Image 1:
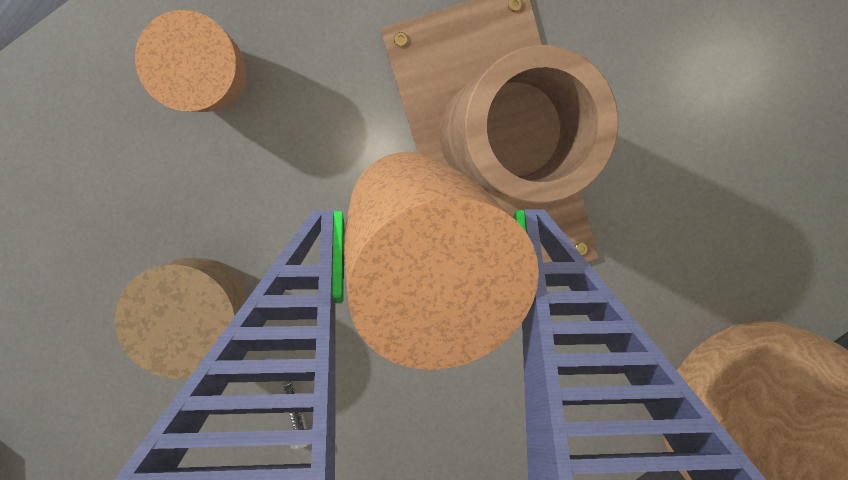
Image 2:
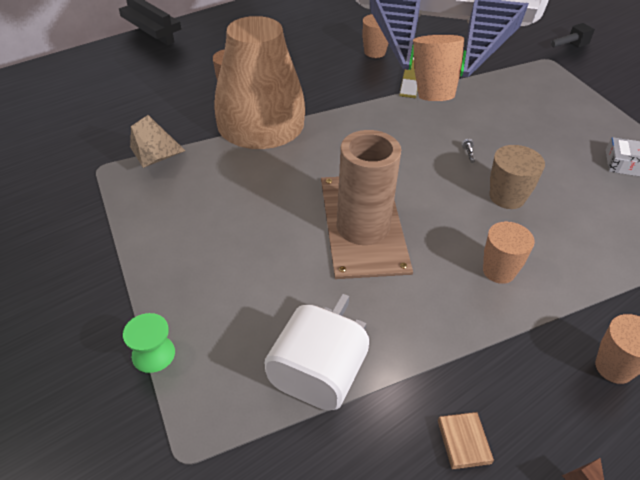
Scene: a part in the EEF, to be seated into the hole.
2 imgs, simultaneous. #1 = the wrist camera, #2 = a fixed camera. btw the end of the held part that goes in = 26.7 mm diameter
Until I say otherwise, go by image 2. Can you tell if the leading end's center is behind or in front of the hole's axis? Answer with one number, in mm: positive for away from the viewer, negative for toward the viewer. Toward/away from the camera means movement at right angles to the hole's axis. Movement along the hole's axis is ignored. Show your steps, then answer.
Image 2: leading end at x=436, y=96, hole at x=371, y=147
Image 1: leading end at x=405, y=204, hole at x=542, y=125
Let g be the gap along the axis, d the offset away from image 2's camera, and s the offset to the right in image 2
s ≈ 34.8 mm
In image 2 it looks 33.1 mm out along the axis: 0.79 g + 0.61 d - 0.04 s = 33.1
In image 1 it looks 10.4 mm across the axis (down is positive): 0.99 d - 0.14 s = 10.4
Solving: g = 31.7 mm, d = 15.4 mm
Answer: 15.4

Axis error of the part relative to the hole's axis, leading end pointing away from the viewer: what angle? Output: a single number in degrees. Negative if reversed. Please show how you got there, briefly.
If it were straight, the part would be seen about 58° from end-on
It's seen about 76° from end-on
Its back end leans 76 - 58 = 18° away from the viewer, so its leading end points toward the viewer
Answer: -18

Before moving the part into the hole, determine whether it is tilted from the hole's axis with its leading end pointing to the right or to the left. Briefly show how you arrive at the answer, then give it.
Leading end at x=436, y=96
30 mm back along its center line: x=438, y=43
If it were straight, that would be at x=445, y=49
The difference has a component of 7.3 px to the left
At about 1.8 px/mm, that's 7.3 / 1.8 = 4.1 mm
Its back end leans asin(4.1 / 30) = 8° that way, so its leading end points to the right
Answer: right

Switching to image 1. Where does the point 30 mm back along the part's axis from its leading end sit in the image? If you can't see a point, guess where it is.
x=441, y=280

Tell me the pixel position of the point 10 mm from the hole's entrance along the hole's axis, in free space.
x=554, y=123

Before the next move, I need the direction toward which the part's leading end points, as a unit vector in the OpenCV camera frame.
[-0.21, -0.43, 0.88]

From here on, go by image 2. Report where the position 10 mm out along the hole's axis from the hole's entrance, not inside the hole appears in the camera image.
x=372, y=134

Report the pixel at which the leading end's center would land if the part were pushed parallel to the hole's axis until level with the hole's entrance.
x=428, y=139

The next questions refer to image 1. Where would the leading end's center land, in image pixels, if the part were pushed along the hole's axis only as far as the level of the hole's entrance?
x=400, y=193

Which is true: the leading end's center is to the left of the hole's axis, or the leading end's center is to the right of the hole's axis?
left

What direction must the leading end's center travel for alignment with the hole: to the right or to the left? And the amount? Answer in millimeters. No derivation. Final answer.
right, 34.4 mm
